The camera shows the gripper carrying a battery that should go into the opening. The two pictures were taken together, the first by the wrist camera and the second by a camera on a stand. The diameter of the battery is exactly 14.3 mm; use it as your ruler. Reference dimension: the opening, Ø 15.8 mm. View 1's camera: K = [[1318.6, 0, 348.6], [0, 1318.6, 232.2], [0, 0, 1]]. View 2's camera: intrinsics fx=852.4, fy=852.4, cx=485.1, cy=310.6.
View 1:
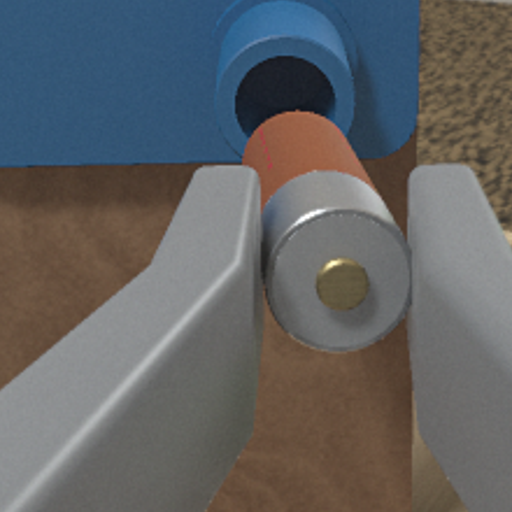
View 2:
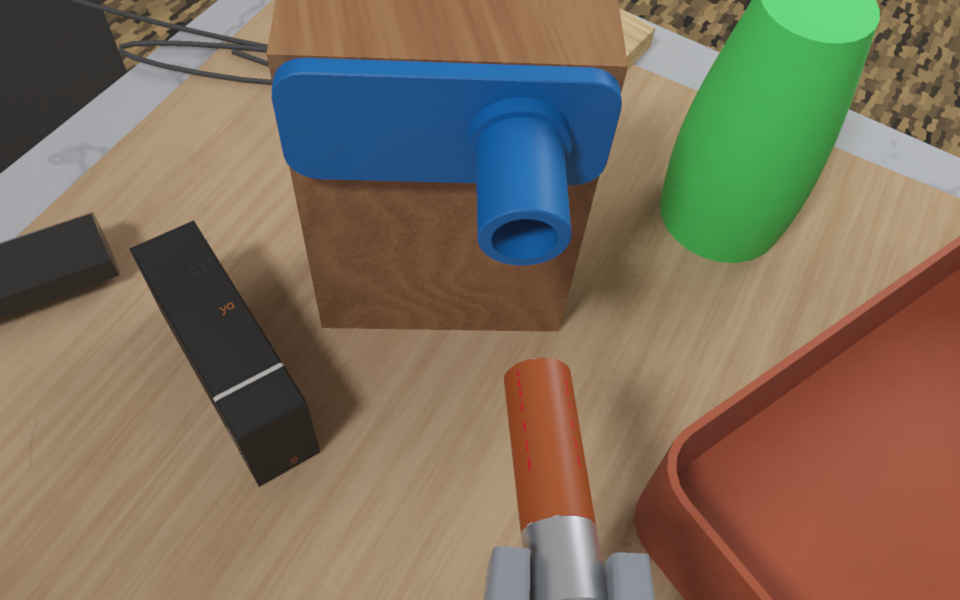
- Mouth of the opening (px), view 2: (524, 239)
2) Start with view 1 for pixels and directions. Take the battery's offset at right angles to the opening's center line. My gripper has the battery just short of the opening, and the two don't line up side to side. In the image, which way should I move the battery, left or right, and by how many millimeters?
Left, 0.9 mm
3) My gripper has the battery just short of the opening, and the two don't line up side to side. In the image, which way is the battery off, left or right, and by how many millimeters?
Right, 0.9 mm
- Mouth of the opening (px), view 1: (285, 105)
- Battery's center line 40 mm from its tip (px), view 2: (562, 558)
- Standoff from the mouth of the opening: 37.0 mm
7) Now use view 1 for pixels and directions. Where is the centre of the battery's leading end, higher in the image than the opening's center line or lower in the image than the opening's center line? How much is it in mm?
Higher, 1.9 mm
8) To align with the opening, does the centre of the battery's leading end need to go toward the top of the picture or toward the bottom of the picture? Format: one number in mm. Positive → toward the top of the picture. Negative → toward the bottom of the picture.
-1.9
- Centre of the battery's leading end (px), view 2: (537, 374)
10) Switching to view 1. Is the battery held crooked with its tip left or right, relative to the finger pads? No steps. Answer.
Left
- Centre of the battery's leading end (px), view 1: (297, 165)
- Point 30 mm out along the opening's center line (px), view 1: (289, 163)
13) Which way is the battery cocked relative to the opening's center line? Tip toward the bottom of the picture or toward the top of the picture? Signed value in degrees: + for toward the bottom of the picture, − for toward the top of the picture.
5
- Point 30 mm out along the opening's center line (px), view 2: (530, 350)
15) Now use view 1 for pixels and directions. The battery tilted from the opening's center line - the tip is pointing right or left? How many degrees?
Left, 3 degrees
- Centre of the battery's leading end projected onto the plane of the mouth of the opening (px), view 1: (291, 93)
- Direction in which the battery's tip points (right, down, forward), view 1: [-0.12, -0.27, 0.96]
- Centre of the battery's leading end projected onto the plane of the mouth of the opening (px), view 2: (529, 234)
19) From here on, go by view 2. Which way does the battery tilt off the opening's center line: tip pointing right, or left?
Left
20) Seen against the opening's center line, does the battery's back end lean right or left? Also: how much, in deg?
Right, 4 degrees
